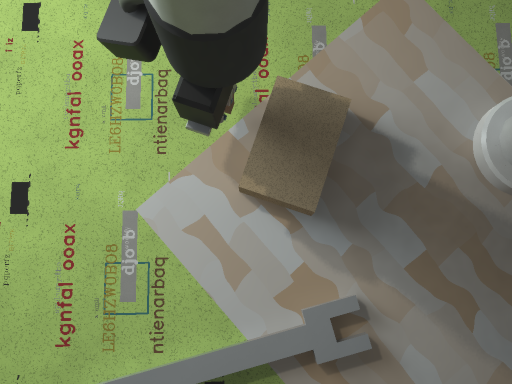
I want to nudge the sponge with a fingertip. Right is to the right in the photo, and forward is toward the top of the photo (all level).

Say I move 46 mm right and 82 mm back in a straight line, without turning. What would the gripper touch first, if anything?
The sponge
